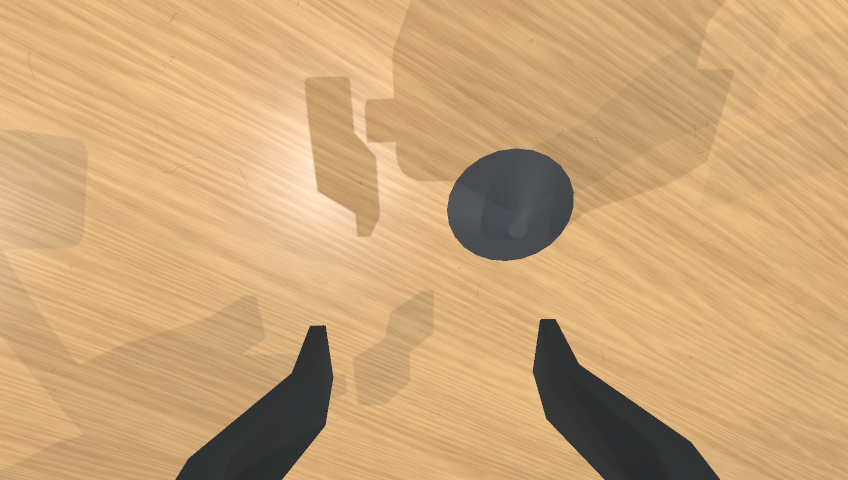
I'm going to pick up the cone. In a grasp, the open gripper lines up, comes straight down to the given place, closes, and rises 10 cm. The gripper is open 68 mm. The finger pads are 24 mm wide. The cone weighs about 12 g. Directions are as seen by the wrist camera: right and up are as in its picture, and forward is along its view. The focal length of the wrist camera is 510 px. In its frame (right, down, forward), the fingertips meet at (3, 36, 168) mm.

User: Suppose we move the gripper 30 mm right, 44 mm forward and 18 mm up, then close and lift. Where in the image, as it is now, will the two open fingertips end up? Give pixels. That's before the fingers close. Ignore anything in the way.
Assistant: (422, 286) and (585, 281)

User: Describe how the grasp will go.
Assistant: The fingers miss it, and close on air.
